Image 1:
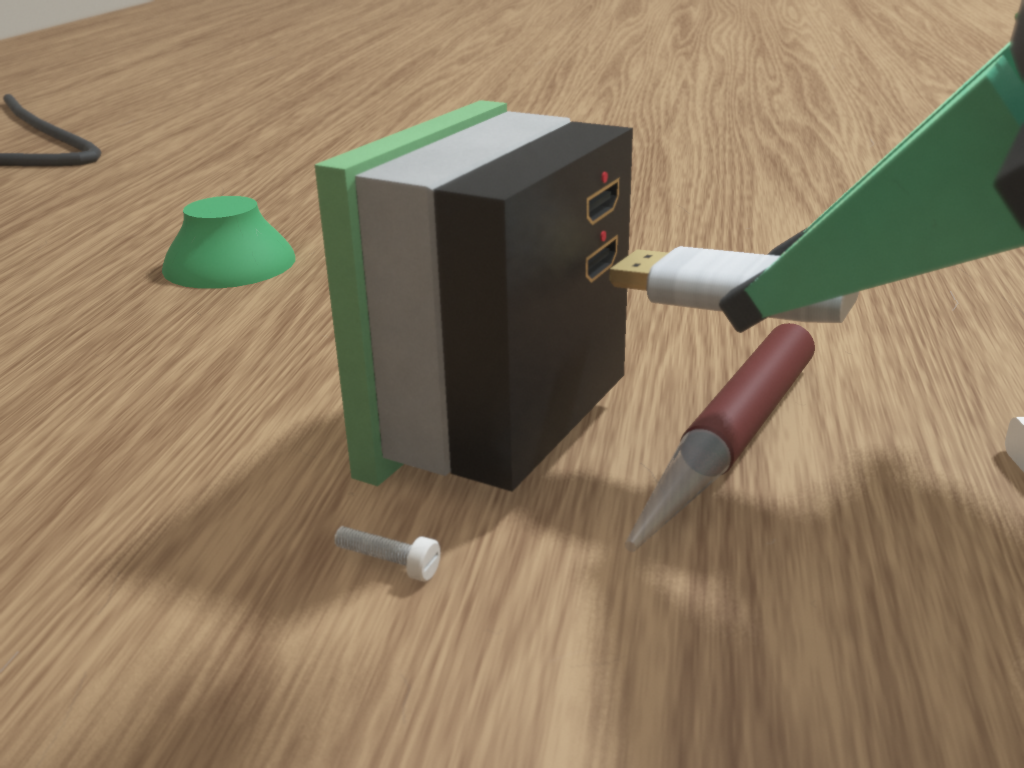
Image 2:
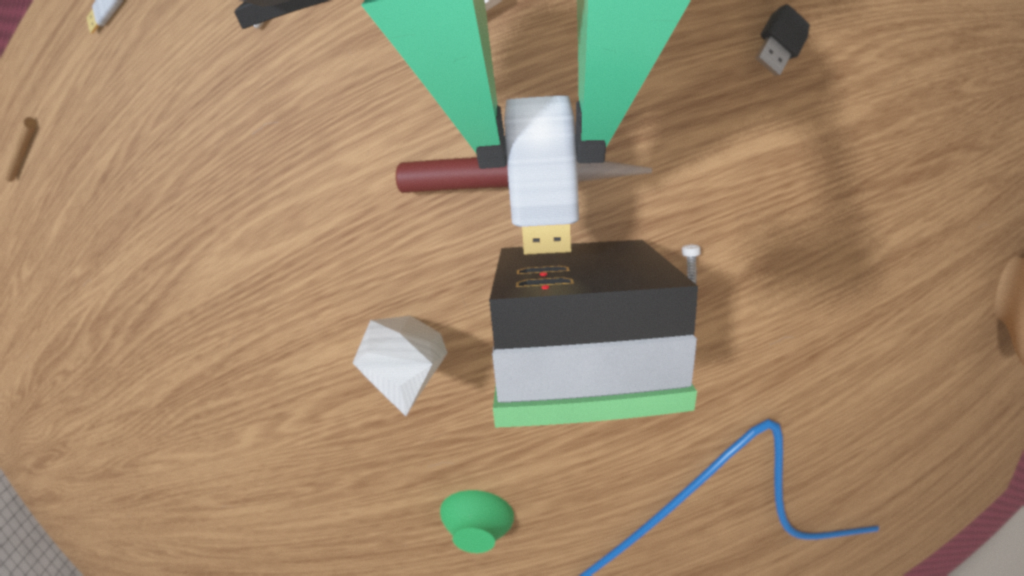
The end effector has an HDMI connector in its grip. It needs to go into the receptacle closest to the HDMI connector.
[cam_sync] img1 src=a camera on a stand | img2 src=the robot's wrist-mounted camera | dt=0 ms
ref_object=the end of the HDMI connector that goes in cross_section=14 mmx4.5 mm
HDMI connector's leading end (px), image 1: [623, 269]
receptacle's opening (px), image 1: [601, 260]
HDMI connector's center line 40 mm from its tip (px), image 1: [818, 291]
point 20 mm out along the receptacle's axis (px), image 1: [692, 275]
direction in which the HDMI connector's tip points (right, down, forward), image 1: [-0.88, -0.16, 0.45]
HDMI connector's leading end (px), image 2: [547, 251]
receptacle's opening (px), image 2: [542, 269]
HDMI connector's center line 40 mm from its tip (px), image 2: [538, 117]
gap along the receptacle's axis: 5.6 mm
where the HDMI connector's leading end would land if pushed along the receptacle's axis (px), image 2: [548, 268]
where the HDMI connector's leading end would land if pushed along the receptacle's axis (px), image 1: [598, 264]
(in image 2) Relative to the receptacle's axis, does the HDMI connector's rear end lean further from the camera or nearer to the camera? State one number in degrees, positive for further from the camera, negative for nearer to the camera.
-3.5
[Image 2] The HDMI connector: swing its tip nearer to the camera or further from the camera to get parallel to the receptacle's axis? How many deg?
nearer, 3.5 deg
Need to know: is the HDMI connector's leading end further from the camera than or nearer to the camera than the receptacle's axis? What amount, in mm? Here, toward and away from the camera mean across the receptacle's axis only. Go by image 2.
further, 0.5 mm
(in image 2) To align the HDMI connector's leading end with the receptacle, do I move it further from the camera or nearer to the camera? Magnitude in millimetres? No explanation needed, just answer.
nearer, 0.5 mm
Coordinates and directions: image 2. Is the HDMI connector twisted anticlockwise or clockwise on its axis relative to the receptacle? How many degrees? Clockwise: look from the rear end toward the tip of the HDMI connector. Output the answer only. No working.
clockwise, 2.2 deg
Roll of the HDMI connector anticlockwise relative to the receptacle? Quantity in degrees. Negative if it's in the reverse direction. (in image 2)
-2.2
